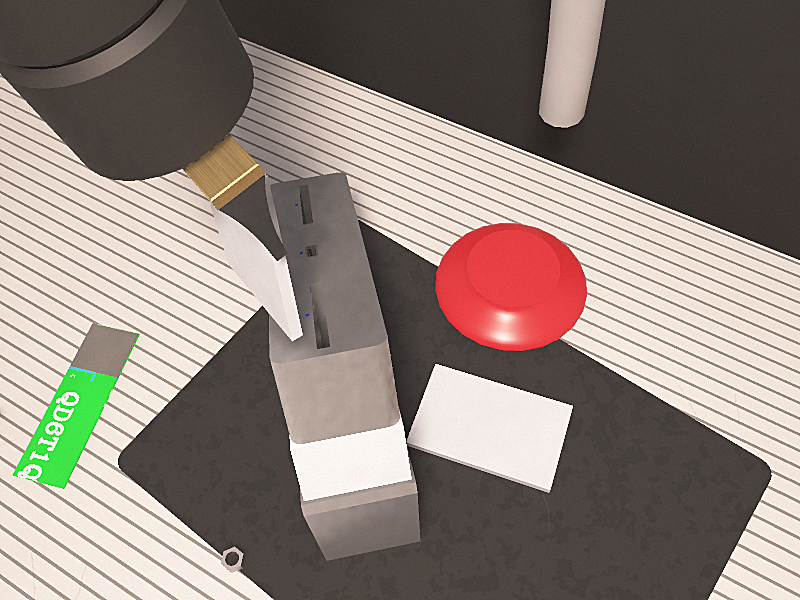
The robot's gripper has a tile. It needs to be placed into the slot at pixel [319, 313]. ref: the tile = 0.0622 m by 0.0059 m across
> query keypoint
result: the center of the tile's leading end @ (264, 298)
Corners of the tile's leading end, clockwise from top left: (228, 264), (238, 259), (302, 335), (292, 341)
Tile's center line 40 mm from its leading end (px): (249, 242)
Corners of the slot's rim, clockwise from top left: (309, 283), (321, 281), (330, 346), (316, 349)
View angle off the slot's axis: 58 degrees
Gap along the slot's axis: 12.7 mm
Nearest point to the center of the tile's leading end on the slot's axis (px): (314, 291)
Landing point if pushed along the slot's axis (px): (269, 320)

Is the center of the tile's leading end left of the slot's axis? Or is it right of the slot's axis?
Left

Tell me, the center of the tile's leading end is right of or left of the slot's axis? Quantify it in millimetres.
Left, 24.7 mm

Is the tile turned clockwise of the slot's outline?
No.

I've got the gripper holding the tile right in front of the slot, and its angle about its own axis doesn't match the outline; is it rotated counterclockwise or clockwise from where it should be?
It's rotated 26° counterclockwise from where it should be.

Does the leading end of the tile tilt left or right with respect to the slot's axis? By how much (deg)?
0 degrees

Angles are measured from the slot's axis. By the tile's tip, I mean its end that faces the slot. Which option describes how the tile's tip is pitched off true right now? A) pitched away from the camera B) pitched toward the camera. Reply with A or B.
A

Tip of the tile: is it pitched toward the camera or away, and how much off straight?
Away, 19°
